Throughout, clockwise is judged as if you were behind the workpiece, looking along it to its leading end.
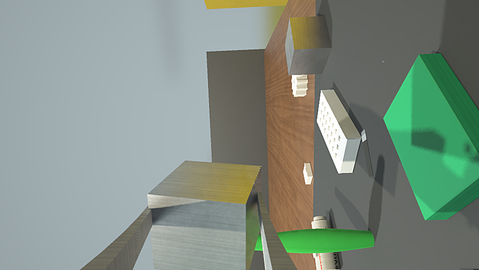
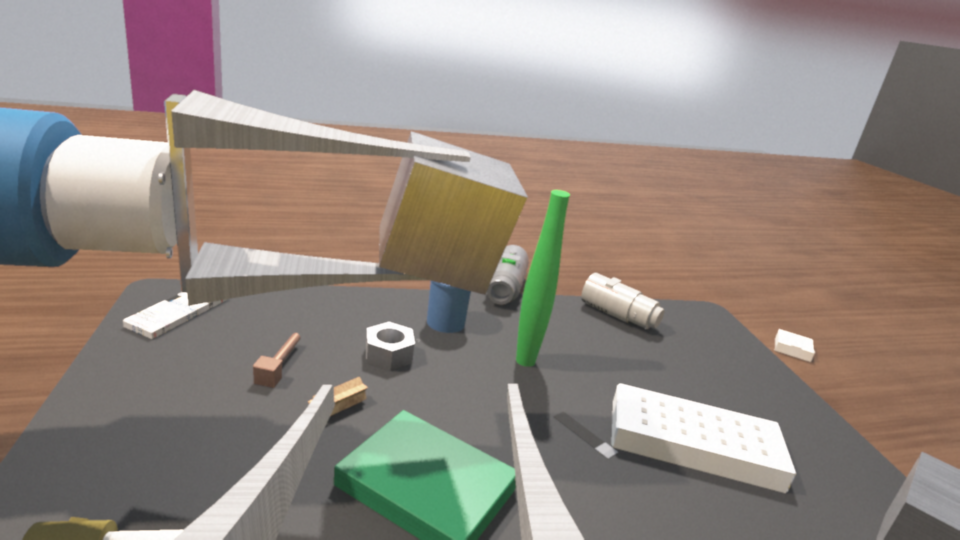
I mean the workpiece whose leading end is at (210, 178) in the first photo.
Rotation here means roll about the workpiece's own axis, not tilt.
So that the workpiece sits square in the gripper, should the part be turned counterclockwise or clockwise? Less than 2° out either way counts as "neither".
clockwise
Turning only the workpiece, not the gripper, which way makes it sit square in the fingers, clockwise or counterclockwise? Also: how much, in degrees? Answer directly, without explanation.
clockwise, 13°
